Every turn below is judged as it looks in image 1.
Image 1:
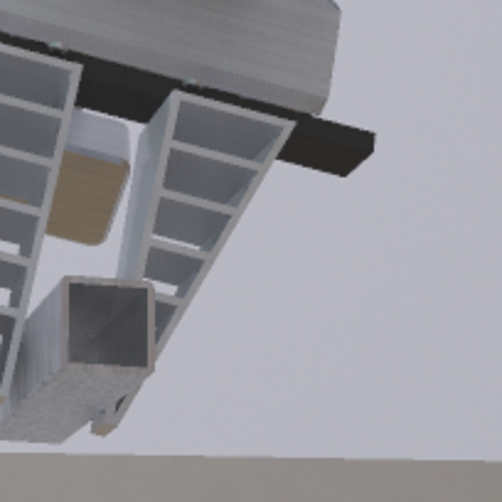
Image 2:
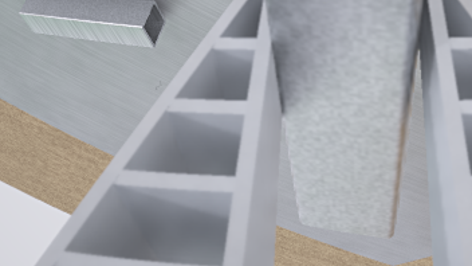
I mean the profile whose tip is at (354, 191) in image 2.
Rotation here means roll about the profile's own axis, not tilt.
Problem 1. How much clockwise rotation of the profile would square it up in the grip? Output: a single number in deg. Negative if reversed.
+11
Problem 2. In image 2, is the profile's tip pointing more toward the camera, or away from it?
Away
